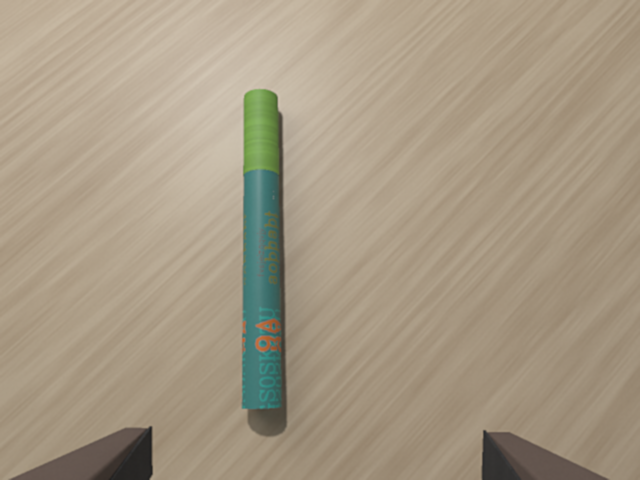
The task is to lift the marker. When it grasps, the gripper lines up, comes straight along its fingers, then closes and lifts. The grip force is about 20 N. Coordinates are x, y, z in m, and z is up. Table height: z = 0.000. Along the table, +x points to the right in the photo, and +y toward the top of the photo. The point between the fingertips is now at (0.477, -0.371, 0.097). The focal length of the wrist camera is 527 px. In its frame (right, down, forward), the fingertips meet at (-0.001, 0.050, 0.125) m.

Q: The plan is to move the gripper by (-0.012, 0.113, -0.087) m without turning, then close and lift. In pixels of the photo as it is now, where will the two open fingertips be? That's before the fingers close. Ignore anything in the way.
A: (205, 162) and (376, 165)

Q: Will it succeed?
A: Yes.
